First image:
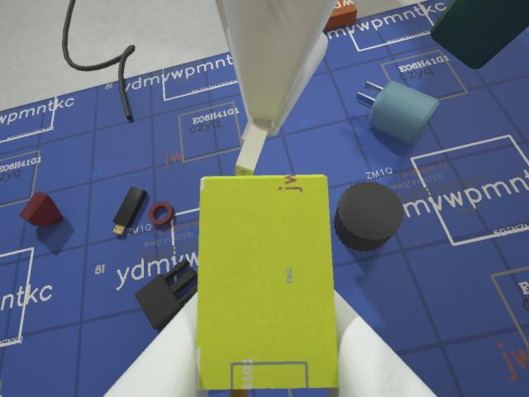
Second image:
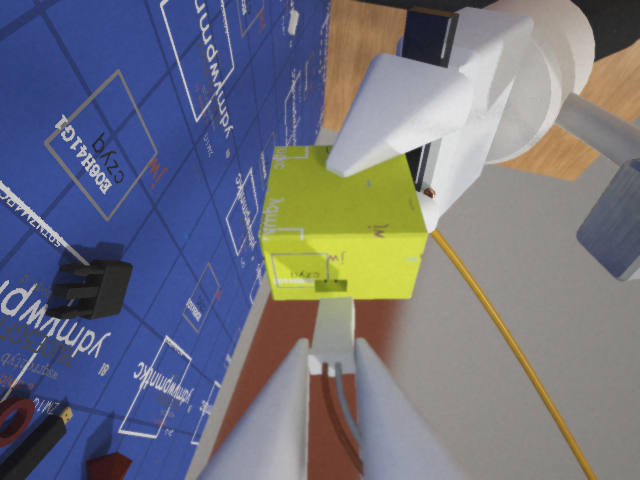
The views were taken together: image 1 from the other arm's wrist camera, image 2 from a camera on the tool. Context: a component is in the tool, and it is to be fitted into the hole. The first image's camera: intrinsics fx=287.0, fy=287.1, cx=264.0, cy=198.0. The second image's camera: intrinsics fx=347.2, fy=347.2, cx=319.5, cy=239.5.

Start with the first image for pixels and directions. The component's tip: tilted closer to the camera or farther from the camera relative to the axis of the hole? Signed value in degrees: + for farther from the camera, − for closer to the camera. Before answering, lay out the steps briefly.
Tip at x=243, y=173
10 mm back along its center line: x=253, y=145
If it were straight, that would be at x=243, y=142
The difference has a component of 0.8 px farther from the camera
At about 1.19 px/mm, that's 0.8 / 1.19 = 0.7 mm
Its rear end leans asin(0.7 / 10) = 4° that way, so its tip points closer to the camera
Answer: -4

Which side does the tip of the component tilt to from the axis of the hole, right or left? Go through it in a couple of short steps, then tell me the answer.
Tip at x=243, y=173
10 mm back along its center line: x=253, y=145
If it were straight, that would be at x=243, y=142
The difference has a component of 10.5 px right
At about 3.2 px/mm, that's 10.5 / 3.2 = 3.3 mm
Its rear end leans asin(3.3 / 10) = 19° that way, so its tip points left
Answer: left

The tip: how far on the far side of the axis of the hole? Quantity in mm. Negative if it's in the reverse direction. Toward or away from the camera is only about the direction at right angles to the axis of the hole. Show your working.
The first image: tip at x=243, y=173, hole at x=242, y=196
The second image: tip at x=337, y=304, hole at x=330, y=286
Let g be the gap along the axis, d the offset away from the first image's camera, and s the offset to the right in the first image
s ≈ 0.2 mm
In the first image it looks 6.9 mm out along the axis: 0.98 g - 0.19 d = 6.9
In the second image it looks 1.8 mm across the axis (right is positive): -1.0 d - 0.07 s = 1.8
Solving: g = 6.7 mm, d = -1.8 mm
Answer: -1.8

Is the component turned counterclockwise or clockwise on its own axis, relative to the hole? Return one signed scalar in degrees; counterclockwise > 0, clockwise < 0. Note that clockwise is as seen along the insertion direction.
8

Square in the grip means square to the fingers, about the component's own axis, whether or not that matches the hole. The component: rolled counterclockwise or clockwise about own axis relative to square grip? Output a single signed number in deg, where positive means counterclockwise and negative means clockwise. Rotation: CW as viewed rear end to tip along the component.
7
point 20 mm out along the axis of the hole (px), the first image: x=242, y=134
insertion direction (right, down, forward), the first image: [0.02, 0.98, -0.18]
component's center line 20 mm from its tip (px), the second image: x=332, y=359
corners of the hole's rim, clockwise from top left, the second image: x=313, y=279, x=347, y=279, x=347, y=292, x=314, y=292
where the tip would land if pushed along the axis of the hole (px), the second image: x=337, y=285
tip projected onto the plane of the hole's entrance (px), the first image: x=243, y=194

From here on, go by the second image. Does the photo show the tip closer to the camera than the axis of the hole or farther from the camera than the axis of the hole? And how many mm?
closer, 0.3 mm
